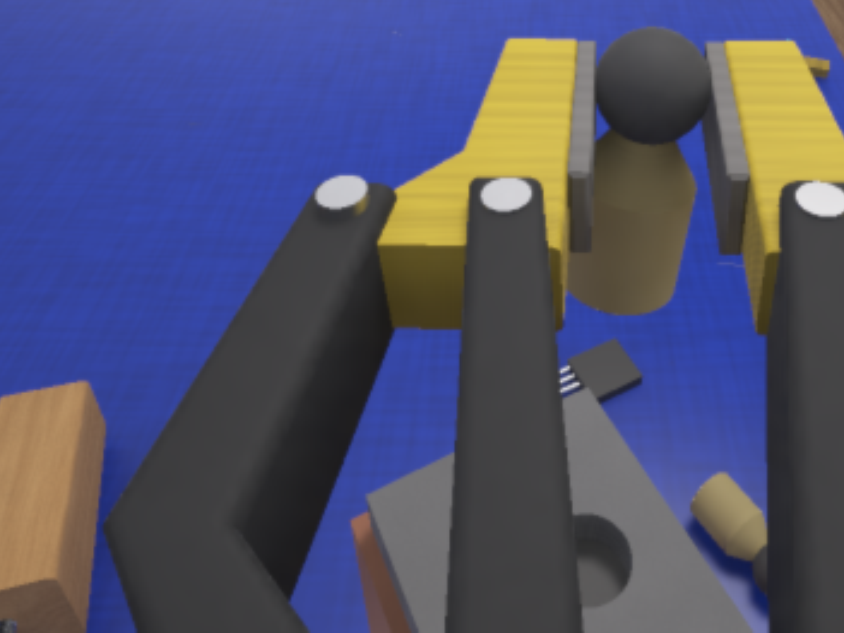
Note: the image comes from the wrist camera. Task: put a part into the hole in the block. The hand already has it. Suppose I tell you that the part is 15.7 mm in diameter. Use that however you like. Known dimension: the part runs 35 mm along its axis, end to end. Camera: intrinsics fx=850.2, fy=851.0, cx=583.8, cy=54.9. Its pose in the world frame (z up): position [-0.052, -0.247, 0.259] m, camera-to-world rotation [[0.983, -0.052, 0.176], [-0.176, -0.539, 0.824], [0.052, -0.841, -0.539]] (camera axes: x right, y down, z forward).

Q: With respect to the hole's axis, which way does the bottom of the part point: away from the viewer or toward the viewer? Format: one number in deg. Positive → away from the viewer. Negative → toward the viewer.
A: -10

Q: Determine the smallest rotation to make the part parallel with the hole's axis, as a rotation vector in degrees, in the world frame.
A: [8, -7, 0]

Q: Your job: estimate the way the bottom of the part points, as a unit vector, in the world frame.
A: [-0.11, -0.14, -0.98]

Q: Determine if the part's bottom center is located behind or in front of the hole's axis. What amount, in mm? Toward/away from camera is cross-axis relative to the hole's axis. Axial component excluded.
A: 0.0 mm

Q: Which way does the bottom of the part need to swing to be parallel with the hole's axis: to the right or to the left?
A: Right

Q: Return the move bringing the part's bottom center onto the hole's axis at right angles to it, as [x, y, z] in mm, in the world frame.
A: [0.1, -0.1, 0.0]
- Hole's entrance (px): (587, 558)
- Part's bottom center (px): (615, 277)
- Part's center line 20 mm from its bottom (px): (640, 147)
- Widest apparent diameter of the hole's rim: 94 px
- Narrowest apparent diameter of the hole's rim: 90 px
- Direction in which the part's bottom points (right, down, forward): [-0.14, 0.91, 0.39]
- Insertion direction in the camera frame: [-0.05, 0.84, 0.54]
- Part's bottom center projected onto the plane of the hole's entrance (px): (586, 558)
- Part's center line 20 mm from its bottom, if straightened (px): (627, 160)
